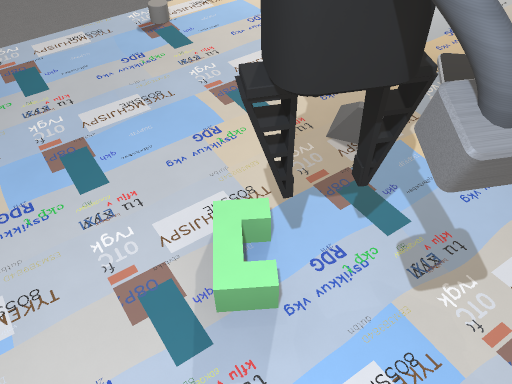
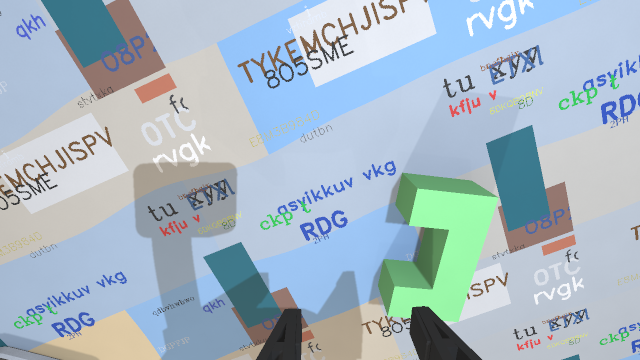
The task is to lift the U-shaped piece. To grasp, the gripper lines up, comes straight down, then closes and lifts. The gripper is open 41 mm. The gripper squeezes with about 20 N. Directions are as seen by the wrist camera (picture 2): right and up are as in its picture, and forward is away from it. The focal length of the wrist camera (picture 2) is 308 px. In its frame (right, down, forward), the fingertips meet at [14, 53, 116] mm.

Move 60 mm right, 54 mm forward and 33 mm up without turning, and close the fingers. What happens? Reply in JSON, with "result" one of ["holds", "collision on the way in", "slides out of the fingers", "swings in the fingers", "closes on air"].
{"result": "collision on the way in"}

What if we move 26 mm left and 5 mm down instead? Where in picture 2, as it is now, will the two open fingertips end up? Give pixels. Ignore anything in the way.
[232, 335] and [341, 333]
